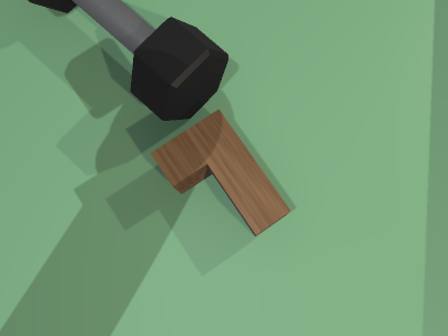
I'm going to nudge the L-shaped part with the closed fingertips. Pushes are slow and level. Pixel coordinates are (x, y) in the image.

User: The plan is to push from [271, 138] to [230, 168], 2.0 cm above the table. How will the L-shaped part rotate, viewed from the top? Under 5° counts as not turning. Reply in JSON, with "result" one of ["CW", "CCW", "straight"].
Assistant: {"result": "straight"}
